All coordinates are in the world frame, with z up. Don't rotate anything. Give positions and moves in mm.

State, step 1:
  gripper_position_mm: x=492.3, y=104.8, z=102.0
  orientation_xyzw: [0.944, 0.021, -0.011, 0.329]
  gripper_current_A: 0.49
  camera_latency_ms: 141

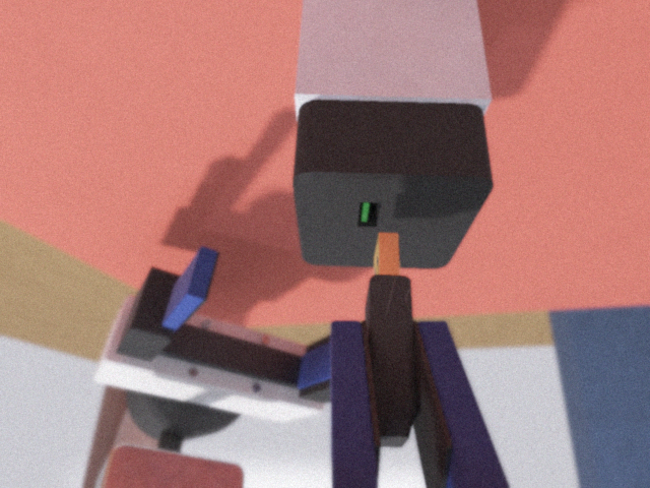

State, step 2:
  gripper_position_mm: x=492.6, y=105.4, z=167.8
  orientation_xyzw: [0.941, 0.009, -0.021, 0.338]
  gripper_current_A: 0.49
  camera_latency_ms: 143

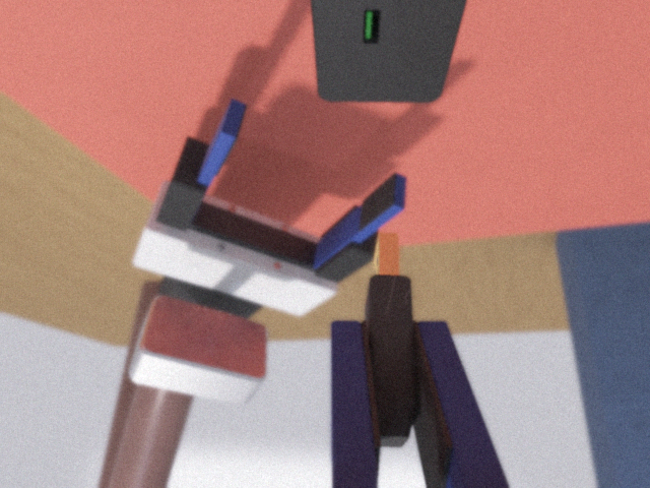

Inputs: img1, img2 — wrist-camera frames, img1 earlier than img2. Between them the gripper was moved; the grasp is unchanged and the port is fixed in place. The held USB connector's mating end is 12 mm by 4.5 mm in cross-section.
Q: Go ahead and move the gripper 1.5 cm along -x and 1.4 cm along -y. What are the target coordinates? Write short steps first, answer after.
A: Now at x=492.6, y=105.4, z=167.8
Move by x=-15.0, y=-14.0, z=0.0
x: 492.6 - 15.0 = 477.6
y: 105.4 - 14.0 = 91.4
z: 167.8 + 0.0 = 167.8
Answer: x=477.6, y=91.4, z=167.8
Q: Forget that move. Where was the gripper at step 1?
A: x=492.3, y=104.8, z=102.0
